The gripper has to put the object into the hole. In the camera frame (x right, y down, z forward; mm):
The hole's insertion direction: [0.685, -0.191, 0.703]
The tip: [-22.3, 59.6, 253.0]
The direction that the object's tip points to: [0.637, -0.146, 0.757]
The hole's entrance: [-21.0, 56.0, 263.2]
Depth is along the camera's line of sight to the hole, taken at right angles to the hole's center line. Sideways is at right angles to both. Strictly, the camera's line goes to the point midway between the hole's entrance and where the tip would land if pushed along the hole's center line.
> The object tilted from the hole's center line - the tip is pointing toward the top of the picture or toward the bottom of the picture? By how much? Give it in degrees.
1 deg down
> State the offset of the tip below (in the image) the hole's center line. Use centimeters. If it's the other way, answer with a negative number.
0.43
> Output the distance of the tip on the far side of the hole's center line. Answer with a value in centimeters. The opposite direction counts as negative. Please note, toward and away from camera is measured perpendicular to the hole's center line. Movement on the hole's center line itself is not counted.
-0.49
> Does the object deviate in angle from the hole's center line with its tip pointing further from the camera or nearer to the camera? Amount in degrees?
5 deg further
